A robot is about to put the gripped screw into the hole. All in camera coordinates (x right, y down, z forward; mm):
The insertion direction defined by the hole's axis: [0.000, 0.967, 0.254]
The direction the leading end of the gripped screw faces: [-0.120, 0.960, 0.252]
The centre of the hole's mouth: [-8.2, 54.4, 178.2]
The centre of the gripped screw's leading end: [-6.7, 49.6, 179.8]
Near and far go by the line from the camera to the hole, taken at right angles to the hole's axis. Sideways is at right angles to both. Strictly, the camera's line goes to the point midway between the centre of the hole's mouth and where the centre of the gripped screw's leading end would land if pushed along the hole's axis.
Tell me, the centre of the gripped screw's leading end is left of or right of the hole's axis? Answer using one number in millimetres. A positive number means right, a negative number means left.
+2

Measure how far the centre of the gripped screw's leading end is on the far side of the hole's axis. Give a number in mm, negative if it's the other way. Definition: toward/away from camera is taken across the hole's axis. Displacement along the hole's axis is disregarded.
+3

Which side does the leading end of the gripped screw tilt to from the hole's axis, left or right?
Left
